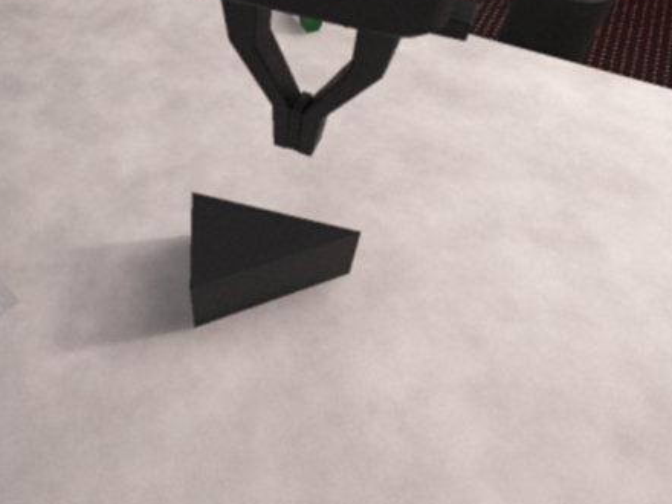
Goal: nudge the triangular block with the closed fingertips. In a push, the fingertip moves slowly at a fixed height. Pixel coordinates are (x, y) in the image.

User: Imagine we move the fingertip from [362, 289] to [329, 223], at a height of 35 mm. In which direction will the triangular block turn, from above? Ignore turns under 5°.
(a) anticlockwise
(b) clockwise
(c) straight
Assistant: a
